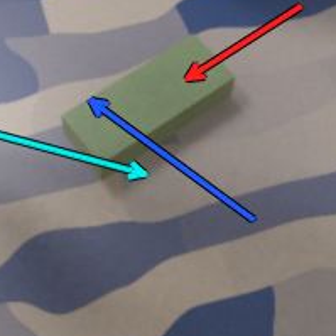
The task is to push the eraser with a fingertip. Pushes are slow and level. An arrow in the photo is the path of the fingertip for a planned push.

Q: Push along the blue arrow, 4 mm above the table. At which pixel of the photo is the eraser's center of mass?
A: (149, 105)

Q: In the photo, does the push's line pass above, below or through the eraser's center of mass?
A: Below it

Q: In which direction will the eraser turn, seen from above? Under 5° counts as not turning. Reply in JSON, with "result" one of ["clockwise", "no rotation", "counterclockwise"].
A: {"result": "clockwise"}
